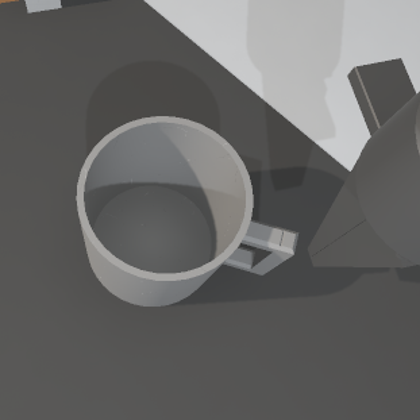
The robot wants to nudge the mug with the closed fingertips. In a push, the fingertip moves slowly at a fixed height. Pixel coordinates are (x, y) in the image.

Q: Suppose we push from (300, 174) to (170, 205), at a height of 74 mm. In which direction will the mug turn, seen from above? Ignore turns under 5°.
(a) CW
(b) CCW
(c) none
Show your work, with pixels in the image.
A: In the image, it goes mostly left.
The center of mass is at (165, 229). Projected to the push's height, it's at (173, 205).
The push's line passes through the center of mass.
Pushing left, through the center of mass, slides it with almost no turn.
Answer: c
